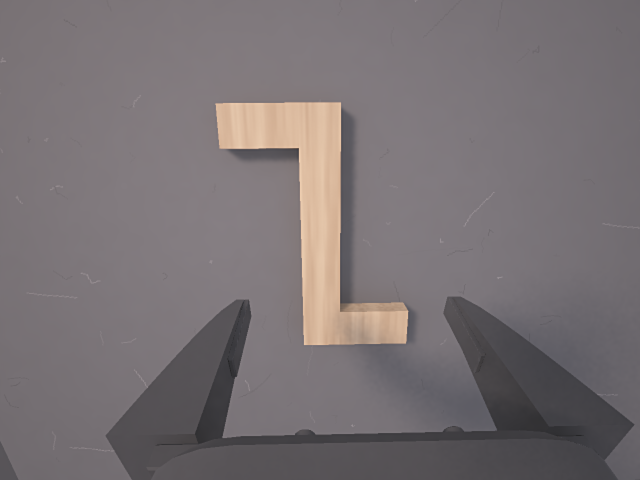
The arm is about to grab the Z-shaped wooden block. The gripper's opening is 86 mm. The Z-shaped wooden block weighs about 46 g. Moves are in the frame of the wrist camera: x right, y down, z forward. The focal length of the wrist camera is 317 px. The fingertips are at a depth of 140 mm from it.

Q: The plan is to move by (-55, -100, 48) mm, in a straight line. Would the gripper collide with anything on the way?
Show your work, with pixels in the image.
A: Path of the gripper's tip: (348, 306) to (247, 120)
Height above the table: 77 mm to 4 mm
After 108 mm, a finger hits the Z-shaped wooden block at (335, 146).
Answer: Yes.

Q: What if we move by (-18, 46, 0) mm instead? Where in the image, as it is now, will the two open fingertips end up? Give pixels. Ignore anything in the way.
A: (209, 410) and (404, 407)

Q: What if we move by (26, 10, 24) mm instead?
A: (310, 317) and (476, 315)
